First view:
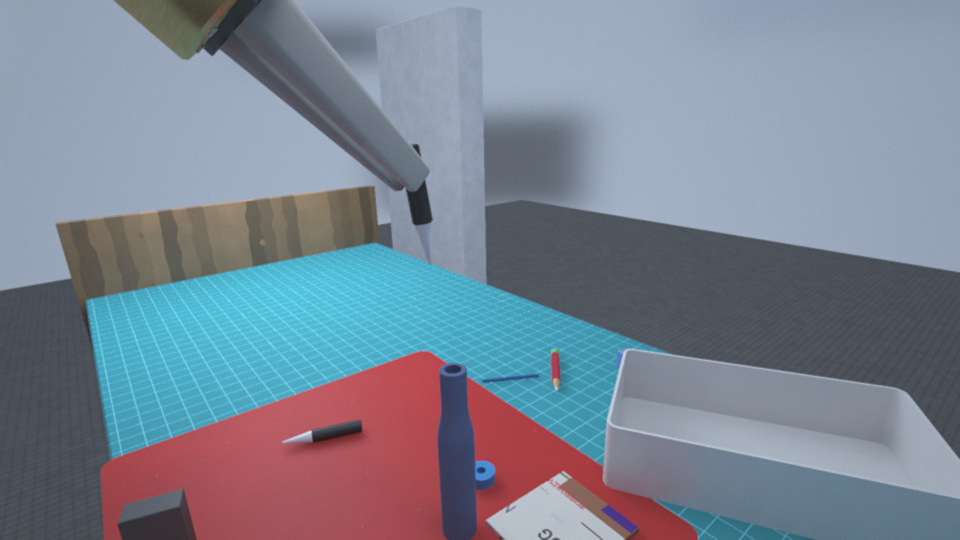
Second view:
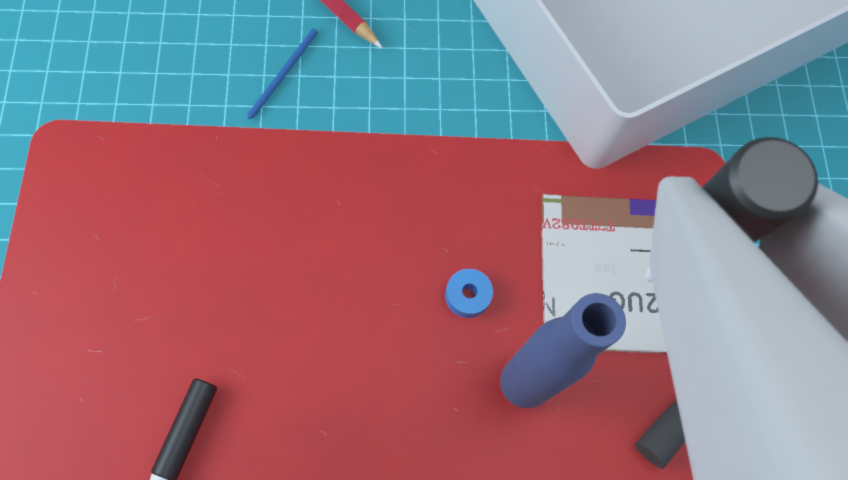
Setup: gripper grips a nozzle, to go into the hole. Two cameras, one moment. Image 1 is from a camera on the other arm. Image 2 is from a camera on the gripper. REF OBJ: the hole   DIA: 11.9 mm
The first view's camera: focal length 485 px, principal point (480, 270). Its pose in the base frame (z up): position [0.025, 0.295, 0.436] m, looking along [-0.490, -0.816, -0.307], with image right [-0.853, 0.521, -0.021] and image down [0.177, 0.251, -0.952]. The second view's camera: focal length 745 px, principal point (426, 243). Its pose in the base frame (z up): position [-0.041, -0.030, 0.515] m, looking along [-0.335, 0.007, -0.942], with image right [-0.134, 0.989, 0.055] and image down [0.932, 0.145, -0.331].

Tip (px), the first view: (430, 264)
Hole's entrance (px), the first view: (452, 369)
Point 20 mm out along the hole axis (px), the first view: (451, 342)
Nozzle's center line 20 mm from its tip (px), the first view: (425, 234)
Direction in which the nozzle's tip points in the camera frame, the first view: [0.15, 0.95, 0.29]
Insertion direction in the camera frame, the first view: [0.02, 0.95, 0.31]
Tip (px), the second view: (649, 277)
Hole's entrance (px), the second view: (599, 319)
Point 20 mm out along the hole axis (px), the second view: (616, 304)
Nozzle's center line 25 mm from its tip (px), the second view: (679, 253)
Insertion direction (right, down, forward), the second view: [-0.05, 0.33, 0.94]
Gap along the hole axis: 74.3 mm
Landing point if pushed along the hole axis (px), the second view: (575, 340)
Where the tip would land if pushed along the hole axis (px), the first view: (436, 368)
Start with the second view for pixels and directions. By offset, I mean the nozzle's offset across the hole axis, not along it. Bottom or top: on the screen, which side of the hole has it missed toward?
bottom
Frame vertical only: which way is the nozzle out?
Toward the bottom
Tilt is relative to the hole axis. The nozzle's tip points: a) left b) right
b
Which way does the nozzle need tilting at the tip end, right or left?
Left
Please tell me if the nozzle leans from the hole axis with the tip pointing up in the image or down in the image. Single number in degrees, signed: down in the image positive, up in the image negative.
-5
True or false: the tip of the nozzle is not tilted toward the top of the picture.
False
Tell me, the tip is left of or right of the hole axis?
Left
